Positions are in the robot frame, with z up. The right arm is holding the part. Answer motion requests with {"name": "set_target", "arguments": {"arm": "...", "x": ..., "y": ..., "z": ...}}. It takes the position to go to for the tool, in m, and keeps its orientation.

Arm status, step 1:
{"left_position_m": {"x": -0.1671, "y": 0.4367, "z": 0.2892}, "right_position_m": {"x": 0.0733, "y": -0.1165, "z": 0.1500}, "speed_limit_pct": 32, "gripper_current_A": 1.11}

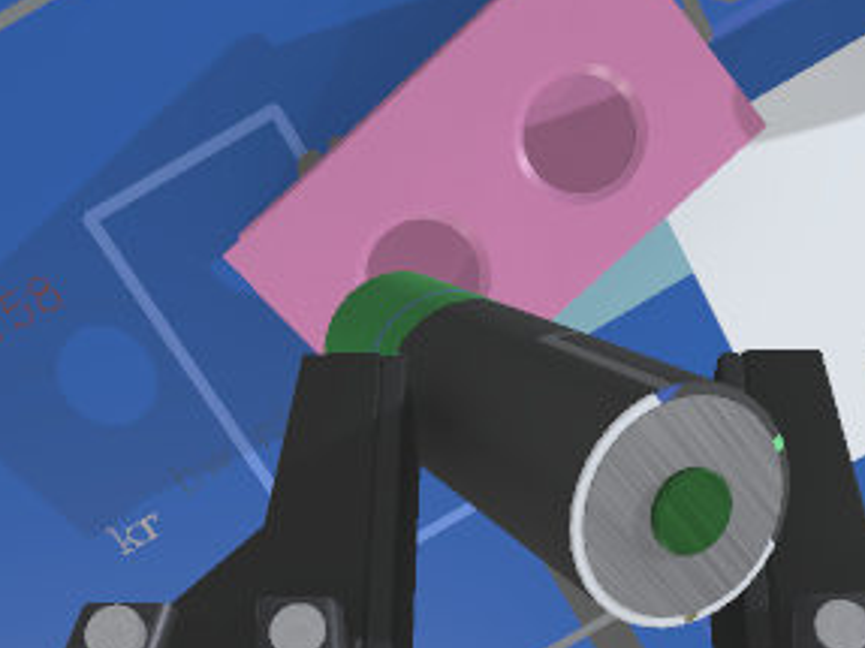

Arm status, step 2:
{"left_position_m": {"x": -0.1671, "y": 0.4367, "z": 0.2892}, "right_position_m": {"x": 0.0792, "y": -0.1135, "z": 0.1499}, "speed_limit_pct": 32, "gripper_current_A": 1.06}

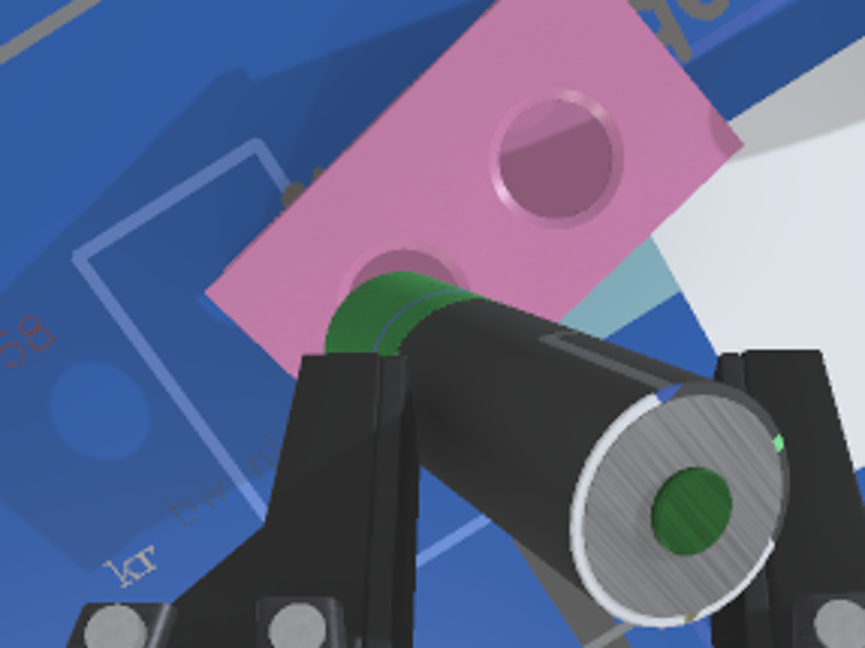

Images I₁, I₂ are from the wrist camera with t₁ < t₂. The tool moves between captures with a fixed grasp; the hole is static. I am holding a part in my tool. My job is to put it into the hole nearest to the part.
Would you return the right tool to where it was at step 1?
{"name": "set_target", "arguments": {"arm": "right", "x": 0.0733, "y": -0.1165, "z": 0.1500}}
